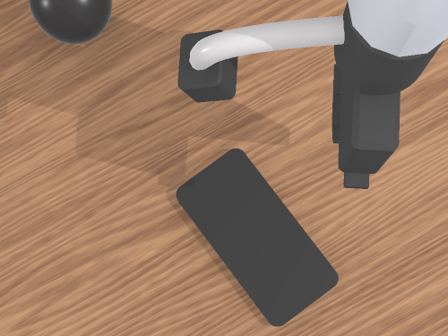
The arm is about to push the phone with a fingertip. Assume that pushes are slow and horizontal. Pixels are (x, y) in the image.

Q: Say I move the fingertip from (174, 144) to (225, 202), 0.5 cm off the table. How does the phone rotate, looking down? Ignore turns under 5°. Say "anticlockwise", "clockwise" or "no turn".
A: no turn
